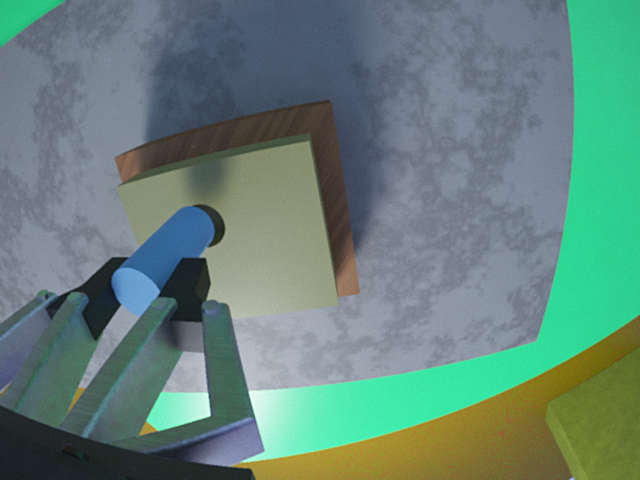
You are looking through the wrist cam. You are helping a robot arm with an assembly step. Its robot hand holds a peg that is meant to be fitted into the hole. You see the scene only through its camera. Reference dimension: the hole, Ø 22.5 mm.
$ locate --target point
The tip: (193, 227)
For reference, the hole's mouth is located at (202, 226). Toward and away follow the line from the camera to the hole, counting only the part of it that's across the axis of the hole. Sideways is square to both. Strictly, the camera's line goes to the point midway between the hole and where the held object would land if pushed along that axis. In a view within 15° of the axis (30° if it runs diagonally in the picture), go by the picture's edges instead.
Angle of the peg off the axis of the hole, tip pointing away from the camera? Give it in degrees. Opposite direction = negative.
-4
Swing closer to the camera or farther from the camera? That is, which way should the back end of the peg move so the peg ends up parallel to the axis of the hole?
Closer
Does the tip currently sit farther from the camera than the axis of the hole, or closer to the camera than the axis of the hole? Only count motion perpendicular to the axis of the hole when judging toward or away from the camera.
Closer
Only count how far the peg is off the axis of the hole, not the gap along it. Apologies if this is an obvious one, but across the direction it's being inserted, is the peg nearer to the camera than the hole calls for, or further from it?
nearer
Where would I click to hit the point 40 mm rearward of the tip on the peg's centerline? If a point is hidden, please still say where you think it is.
(149, 278)
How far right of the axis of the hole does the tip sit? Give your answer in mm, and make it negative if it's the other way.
-3.3
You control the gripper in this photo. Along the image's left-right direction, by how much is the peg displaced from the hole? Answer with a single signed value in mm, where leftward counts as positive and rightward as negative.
+3.3 mm
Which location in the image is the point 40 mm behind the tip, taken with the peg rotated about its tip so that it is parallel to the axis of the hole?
(157, 277)
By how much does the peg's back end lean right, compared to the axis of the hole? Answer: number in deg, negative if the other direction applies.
-3
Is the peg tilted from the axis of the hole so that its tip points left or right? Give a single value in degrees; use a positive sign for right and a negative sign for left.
3
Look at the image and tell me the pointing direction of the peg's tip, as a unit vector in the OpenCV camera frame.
[0.07, -0.47, 0.88]
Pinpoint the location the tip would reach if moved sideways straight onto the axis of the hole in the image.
(195, 236)
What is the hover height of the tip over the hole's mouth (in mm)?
11.0 mm
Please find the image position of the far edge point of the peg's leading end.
(182, 242)
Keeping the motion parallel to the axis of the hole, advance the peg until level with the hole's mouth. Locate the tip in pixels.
(200, 217)
